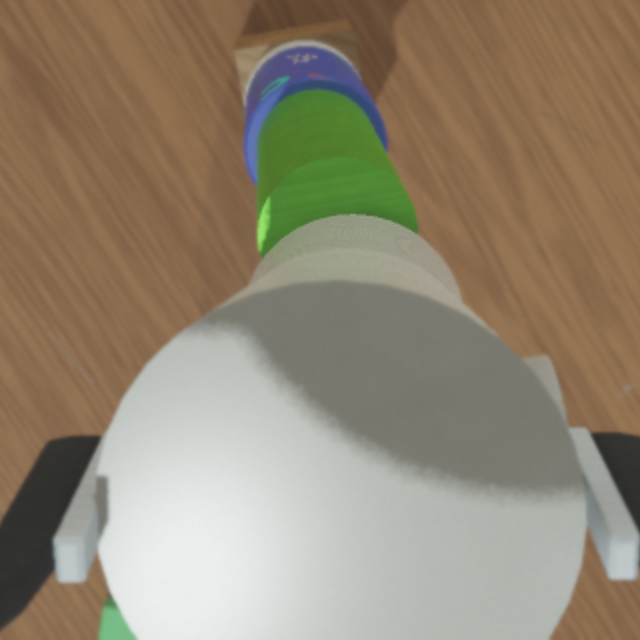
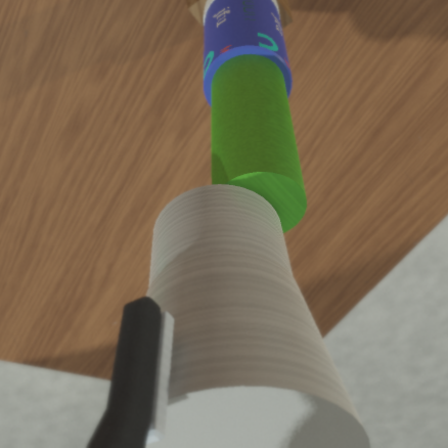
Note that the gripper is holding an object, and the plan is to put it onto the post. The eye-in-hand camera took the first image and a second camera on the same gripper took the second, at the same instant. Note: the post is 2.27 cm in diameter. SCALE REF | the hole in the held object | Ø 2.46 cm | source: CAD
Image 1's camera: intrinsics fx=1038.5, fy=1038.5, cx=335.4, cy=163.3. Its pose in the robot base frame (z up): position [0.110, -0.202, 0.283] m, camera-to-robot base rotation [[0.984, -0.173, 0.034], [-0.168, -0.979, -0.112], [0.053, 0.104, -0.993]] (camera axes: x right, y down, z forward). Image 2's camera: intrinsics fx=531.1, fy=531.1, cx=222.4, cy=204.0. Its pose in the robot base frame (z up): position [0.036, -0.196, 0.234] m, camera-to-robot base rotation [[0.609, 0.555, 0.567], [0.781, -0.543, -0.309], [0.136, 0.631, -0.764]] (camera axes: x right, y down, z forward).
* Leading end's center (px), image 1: [352, 322]
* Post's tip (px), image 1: [338, 235]
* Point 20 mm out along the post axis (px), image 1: [351, 286]
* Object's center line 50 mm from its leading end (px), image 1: [341, 481]
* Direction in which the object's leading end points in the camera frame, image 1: [0.04, -0.15, 0.99]
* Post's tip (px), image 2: [259, 207]
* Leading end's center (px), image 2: [217, 236]
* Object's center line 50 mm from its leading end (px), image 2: [231, 425]
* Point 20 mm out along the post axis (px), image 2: [265, 274]
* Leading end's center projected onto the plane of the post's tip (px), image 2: [217, 229]
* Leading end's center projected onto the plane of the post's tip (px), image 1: [351, 315]

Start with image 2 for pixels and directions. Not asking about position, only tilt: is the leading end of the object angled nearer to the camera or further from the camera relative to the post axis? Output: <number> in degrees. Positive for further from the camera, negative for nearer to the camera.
8

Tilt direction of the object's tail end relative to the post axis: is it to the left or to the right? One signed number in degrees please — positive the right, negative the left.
3

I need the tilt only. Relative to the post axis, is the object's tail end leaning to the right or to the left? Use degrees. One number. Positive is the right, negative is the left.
3

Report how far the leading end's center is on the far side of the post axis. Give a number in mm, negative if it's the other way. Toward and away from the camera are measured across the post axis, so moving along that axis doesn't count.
6.9

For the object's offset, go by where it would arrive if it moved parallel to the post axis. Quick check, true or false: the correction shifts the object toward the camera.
True

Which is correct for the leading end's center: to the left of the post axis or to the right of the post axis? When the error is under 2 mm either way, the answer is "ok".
Left

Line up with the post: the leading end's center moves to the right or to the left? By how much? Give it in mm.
Right, 10.4 mm
